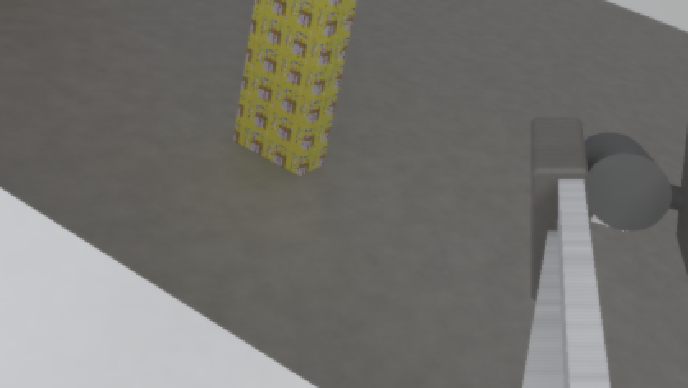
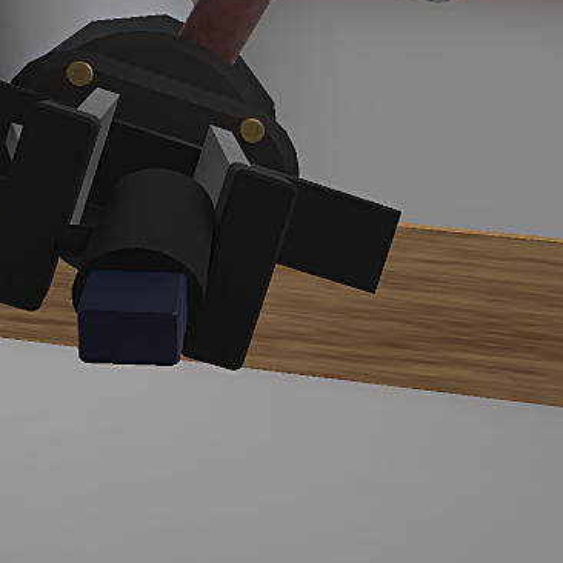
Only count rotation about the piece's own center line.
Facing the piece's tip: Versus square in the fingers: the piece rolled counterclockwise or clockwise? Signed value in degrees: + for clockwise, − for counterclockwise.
-17
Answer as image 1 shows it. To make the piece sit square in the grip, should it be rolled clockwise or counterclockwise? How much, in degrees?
17° counterclockwise
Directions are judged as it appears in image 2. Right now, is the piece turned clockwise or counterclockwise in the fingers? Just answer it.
Counterclockwise
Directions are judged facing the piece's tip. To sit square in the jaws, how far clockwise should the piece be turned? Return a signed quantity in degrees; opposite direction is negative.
+17
